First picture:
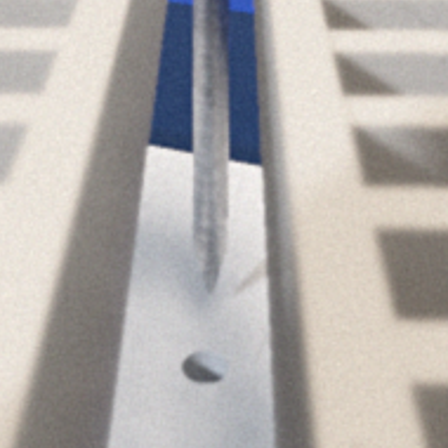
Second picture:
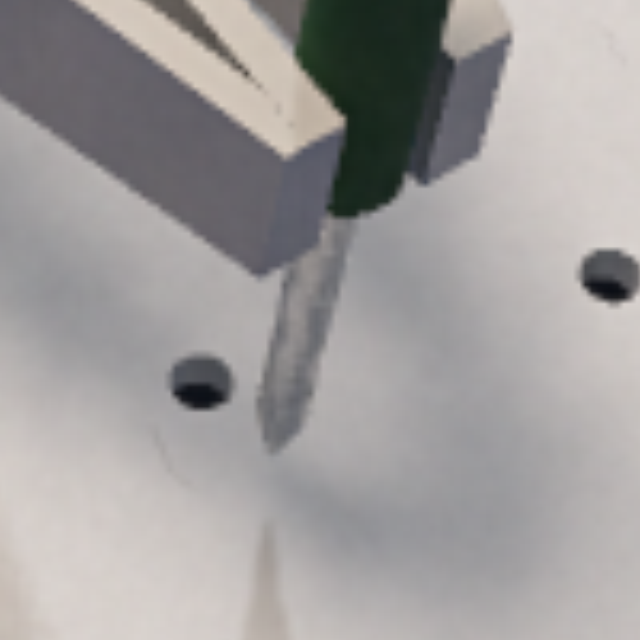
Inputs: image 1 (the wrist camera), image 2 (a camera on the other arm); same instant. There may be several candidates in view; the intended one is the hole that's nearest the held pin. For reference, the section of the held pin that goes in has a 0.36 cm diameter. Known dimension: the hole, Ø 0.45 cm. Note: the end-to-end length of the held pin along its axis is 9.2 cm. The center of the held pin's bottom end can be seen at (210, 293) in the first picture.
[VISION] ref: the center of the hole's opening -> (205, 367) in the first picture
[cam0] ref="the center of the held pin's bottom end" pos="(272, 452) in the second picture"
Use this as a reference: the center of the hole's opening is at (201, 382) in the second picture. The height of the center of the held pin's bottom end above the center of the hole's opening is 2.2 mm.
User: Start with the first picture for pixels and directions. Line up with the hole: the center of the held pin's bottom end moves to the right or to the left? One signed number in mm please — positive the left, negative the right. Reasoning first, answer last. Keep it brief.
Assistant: Tip at (210, 293), hole at (205, 367)
Gap along the axis ≈ 2.2 mm
Pushed straight in, it lands at (209, 311)
Its miss has a component of 2.7 px to the right
Scale that way ≈ 10.0 px/mm
Offset = 2.7 / 10.0 = 0.3 mm
=> 0.3
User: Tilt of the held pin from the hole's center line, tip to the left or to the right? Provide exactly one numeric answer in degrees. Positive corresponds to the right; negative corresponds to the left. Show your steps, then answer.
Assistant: Tip at (210, 293)
30 mm back along its center line: (211, 18)
If it were straight, that would be at (218, 22)
The difference has a component of 7.7 px to the left
At about 10.27 px/mm, that's 7.7 / 10.27 = 0.7 mm
Its back end leans asin(0.7 / 30) = 1° that way, so its tip points to the right
=> 1
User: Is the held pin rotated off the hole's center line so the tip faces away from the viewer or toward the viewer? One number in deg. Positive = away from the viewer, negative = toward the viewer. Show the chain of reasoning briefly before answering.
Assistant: If it were straight, the held pin would be seen about 54° from end-on
It's seen about 56° from end-on
Its back end leans 56 - 54 = 2° away from the viewer, so its tip points toward the viewer
=> -2
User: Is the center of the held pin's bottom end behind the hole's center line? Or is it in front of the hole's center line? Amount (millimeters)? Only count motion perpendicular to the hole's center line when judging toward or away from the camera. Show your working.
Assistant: The first picture: tip at (210, 293), hole at (205, 367)
The second picture: tip at (272, 452), hole at (201, 382)
Let g be the gap along the axis, d the offset away from the first picture's camera, and s the offset to the right in the first picture
s ≈ 0.3 mm
In the first picture it looks 6.9 mm out along the axis: 0.78 g + 0.63 d = 6.9
In the second picture it looks -4.2 mm out along the axis: 0.53 g - 0.63 d - 0.57 s = -4.2
Solving: g = 2.2 mm, d = 8.2 mm
=> 8.2 mm behind
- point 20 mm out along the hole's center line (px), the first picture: (210, 180)
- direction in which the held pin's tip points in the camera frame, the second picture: [-0.05, 0.54, 0.84]
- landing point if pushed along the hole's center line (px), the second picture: (269, 469)
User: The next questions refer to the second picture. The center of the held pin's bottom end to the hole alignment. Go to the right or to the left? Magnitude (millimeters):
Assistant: 5.5 mm left
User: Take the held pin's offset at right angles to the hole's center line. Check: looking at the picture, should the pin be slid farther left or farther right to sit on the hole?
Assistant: Farther left
